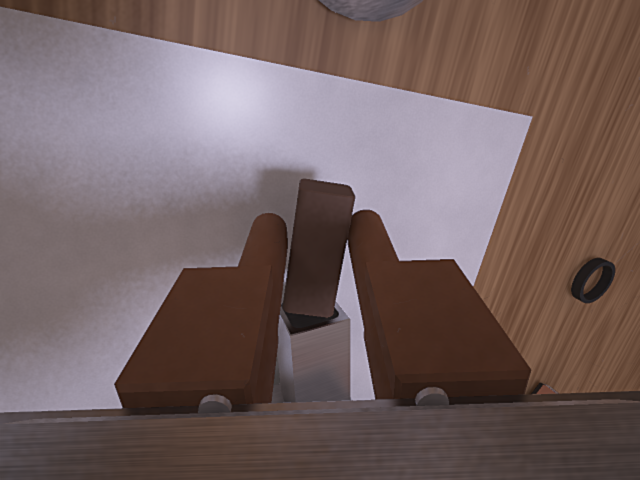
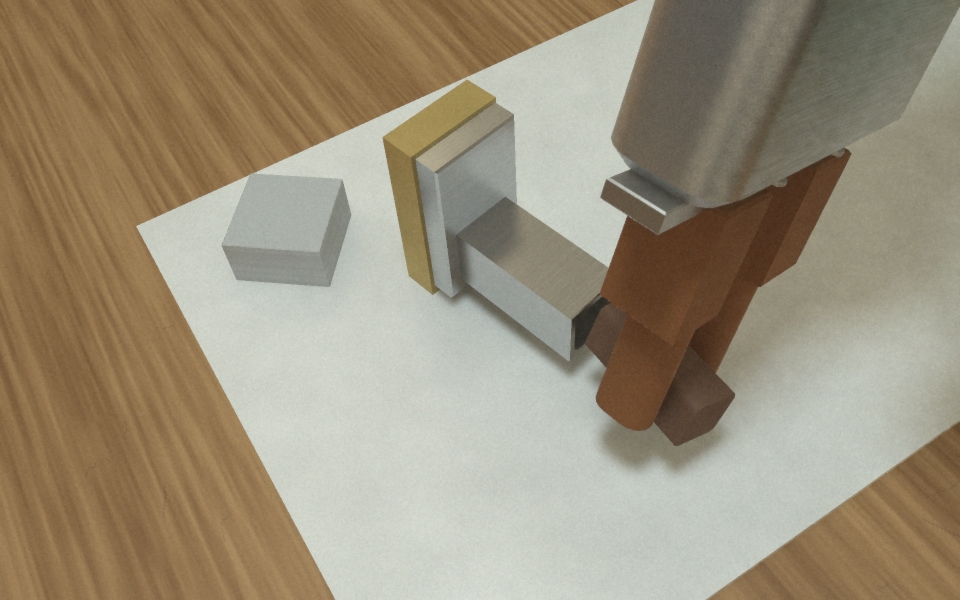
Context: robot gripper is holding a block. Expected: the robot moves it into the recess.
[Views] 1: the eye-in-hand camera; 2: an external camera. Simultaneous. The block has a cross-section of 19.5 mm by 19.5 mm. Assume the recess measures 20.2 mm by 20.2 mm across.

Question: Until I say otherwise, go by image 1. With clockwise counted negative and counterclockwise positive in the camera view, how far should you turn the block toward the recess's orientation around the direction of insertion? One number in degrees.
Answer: +21°
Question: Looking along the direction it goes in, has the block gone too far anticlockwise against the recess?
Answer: No
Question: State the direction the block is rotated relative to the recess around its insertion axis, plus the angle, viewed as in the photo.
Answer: clockwise, 21°
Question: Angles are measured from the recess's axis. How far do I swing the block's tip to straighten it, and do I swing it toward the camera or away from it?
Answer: 5°, away from the camera
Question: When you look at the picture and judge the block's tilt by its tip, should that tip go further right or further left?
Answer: The tip should go further right.
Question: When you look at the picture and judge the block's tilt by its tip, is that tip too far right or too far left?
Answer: The tip is too far left.
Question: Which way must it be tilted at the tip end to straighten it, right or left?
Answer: right
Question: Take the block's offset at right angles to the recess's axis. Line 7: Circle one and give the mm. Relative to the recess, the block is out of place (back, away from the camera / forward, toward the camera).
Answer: Forward, toward the camera, 4.3 mm
